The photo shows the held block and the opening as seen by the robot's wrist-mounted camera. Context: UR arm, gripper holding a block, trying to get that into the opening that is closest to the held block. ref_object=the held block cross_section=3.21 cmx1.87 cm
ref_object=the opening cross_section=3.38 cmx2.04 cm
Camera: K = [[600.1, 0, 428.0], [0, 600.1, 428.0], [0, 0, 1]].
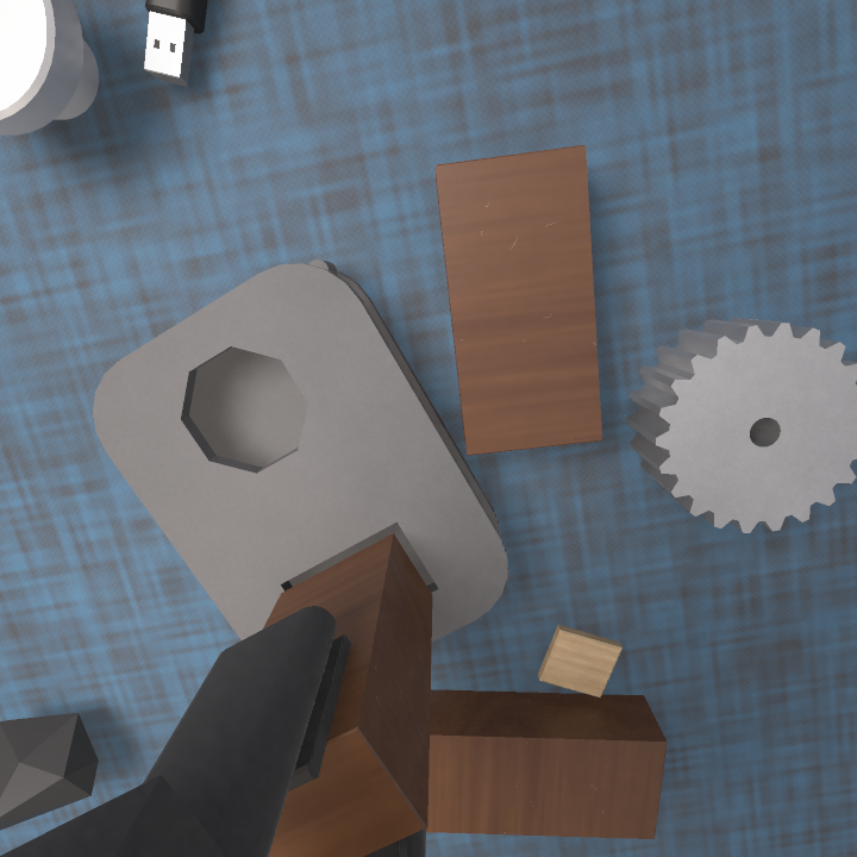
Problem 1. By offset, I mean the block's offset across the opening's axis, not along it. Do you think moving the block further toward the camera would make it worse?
No

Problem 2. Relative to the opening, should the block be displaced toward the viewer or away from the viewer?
Toward the viewer

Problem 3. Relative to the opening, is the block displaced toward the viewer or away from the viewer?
Away from the viewer
